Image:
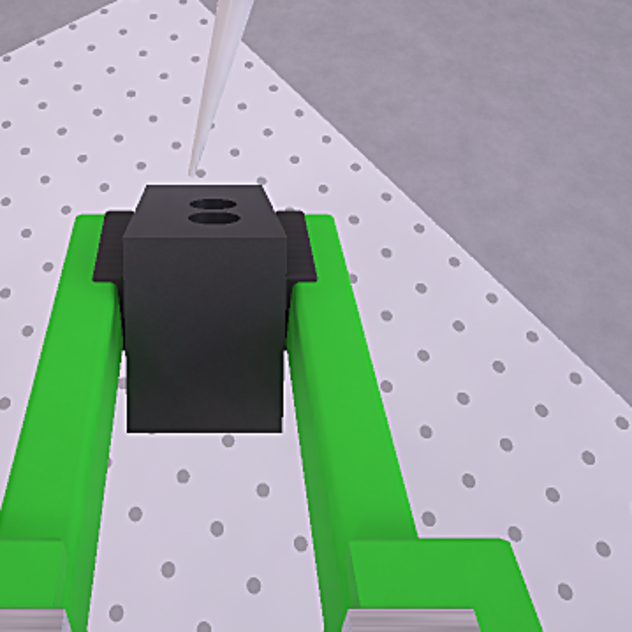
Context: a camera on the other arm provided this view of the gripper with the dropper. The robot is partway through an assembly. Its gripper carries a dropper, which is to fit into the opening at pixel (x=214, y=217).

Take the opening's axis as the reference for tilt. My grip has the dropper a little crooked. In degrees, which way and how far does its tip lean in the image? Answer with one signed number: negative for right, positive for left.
14°
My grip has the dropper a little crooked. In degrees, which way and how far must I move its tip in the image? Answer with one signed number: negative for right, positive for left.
-14°
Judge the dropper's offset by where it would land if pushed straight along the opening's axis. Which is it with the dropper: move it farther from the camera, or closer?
Move it farther from the camera, 9.6 mm.
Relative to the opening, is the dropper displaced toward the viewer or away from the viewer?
Toward the viewer
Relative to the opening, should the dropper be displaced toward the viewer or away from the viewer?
Away from the viewer
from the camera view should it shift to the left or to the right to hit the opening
to the right
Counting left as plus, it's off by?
5.4 mm
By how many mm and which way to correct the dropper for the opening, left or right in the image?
5.4 mm right
